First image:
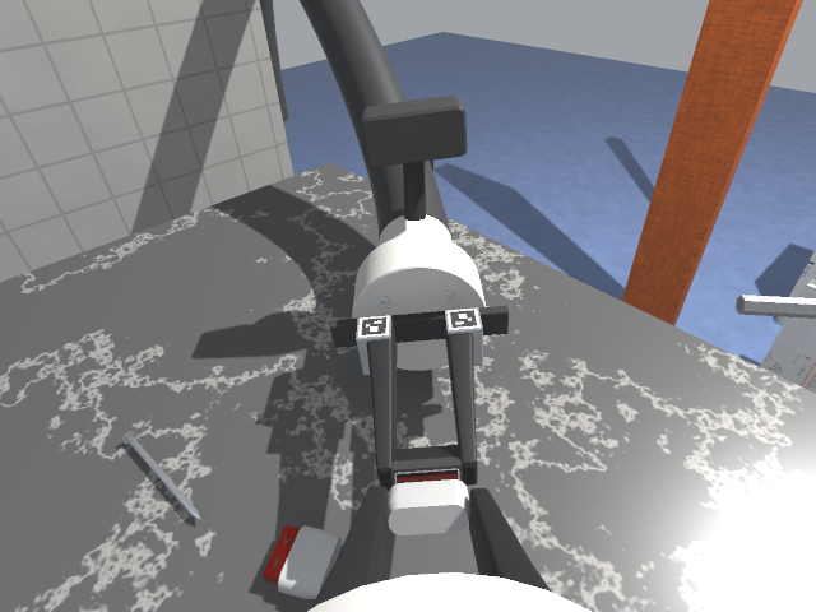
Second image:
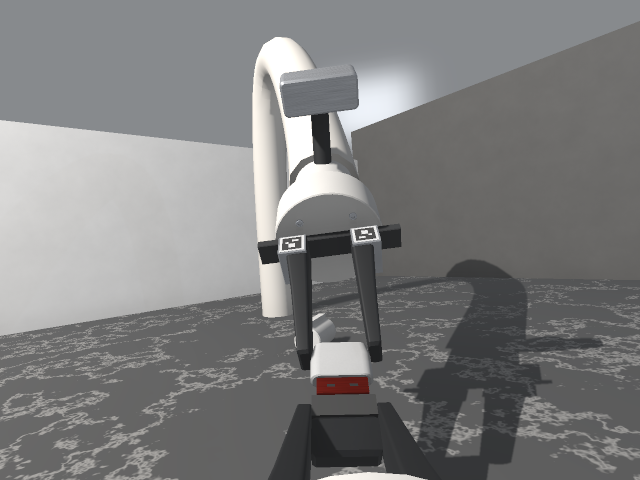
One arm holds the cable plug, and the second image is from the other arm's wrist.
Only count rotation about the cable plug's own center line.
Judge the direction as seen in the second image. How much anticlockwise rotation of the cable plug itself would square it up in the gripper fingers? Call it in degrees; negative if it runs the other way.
+6
